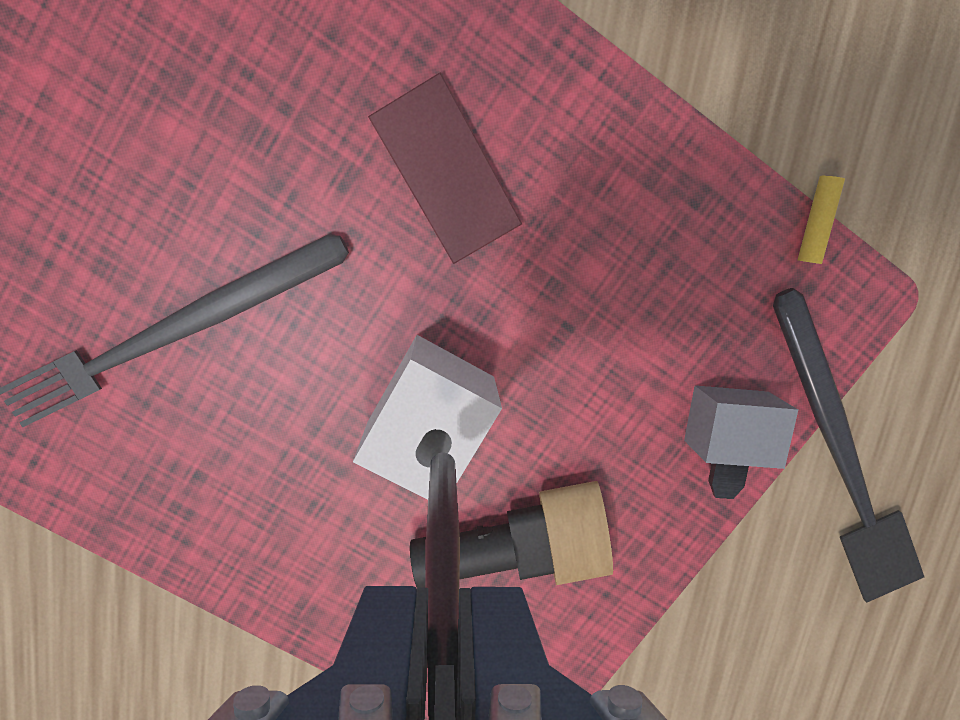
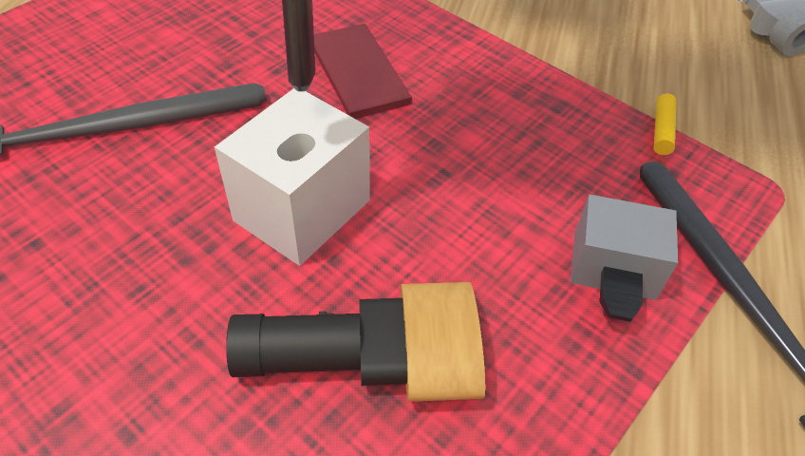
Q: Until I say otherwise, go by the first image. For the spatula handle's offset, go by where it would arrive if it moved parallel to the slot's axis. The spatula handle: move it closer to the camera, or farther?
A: Farther

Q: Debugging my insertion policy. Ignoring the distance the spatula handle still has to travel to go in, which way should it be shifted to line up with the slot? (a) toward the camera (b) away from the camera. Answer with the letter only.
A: b

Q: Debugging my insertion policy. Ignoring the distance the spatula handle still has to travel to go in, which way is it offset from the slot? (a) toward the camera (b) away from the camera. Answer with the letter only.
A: a

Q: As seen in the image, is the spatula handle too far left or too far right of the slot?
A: Too far right

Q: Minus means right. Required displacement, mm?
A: 3 mm

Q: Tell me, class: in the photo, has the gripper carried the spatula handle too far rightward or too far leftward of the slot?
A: It has carried it too far rightward.

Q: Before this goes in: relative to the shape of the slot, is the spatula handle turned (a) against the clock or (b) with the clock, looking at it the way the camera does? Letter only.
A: a

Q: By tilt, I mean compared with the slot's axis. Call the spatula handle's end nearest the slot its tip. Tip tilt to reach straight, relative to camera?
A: 4° toward the camera.

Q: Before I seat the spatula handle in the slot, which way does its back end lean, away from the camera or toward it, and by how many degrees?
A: Toward the camera, by 4 degrees.
